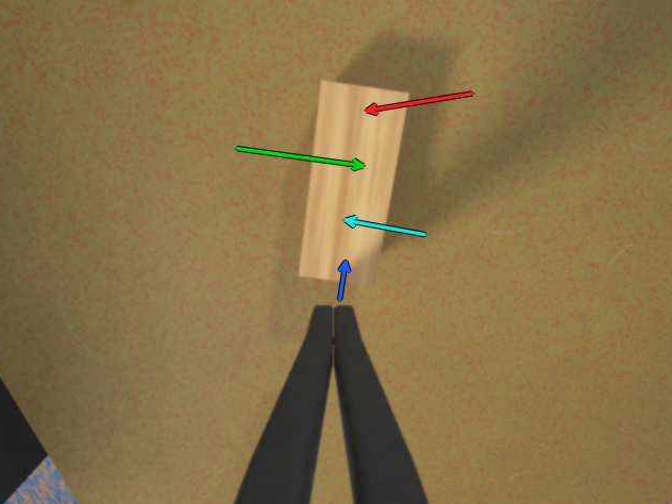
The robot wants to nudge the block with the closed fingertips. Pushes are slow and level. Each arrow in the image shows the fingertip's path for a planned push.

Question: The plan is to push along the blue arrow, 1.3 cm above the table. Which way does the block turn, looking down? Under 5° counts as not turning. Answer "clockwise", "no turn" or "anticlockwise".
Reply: no turn
